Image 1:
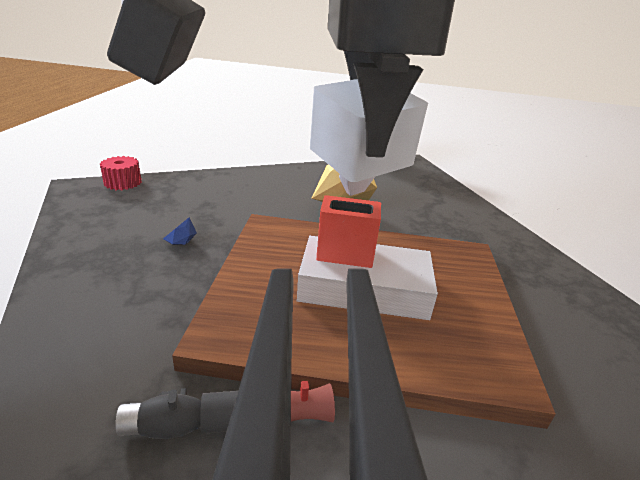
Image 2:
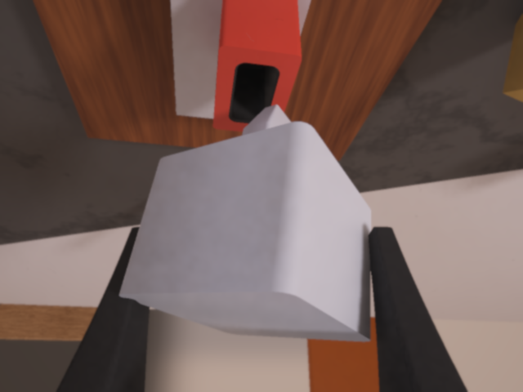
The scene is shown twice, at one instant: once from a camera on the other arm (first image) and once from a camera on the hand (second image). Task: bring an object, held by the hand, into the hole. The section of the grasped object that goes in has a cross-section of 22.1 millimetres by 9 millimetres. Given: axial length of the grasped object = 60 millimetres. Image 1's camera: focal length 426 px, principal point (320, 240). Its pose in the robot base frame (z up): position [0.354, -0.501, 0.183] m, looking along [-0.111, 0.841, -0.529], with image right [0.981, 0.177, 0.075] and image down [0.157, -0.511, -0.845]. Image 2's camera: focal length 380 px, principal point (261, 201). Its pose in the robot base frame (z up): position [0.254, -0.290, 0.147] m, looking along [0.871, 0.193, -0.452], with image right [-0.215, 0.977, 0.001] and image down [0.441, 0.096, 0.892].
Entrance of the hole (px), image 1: (351, 206)
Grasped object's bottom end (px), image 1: (355, 191)
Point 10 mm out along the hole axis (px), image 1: (353, 191)
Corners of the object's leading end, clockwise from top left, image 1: (345, 192), (360, 187), (364, 191), (350, 195)
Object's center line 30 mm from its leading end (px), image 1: (362, 146)
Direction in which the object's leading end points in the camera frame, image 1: [-0.08, 0.77, 0.64]
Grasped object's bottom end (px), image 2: (279, 117)
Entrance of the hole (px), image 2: (252, 96)
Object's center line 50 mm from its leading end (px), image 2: (256, 279)
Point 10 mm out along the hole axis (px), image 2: (252, 123)
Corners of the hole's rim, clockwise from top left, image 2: (238, 63), (279, 68), (264, 123), (230, 120)
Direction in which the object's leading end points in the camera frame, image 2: [0.13, -0.88, 0.45]
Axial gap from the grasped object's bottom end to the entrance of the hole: 6.0 mm
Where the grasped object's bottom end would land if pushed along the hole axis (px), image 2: (279, 102)
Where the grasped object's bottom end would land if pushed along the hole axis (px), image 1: (354, 200)
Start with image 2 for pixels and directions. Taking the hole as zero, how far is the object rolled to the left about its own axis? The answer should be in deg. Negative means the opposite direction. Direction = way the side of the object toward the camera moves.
41
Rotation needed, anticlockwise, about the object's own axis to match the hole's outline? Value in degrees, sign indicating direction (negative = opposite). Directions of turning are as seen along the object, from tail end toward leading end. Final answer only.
-41
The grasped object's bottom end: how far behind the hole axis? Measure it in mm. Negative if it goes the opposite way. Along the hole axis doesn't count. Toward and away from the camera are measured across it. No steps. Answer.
2.6
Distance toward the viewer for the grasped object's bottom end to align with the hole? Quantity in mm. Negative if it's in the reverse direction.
2.6
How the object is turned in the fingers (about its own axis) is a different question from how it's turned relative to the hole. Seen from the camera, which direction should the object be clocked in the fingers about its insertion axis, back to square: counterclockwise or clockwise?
clockwise
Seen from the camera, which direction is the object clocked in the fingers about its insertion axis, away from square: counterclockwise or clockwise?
counterclockwise
